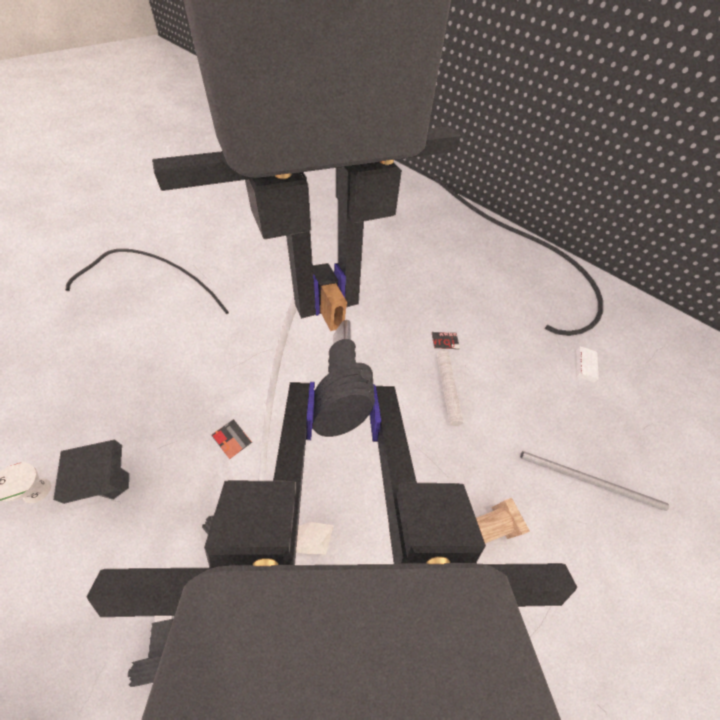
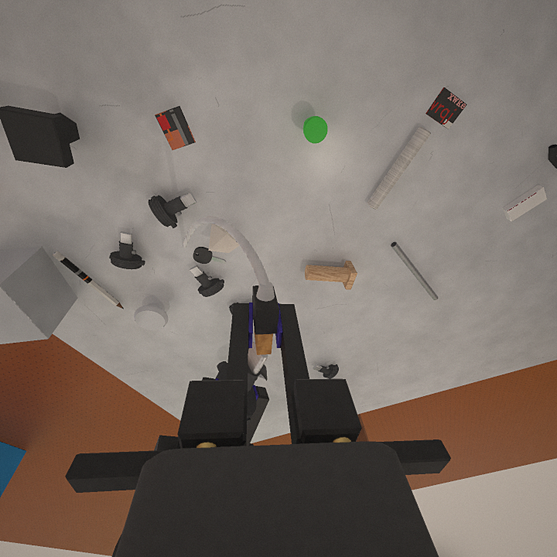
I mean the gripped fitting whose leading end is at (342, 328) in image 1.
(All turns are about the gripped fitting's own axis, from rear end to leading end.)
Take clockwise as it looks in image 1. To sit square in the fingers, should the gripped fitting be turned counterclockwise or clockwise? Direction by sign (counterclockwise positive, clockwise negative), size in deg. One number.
23

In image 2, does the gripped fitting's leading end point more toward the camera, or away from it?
toward
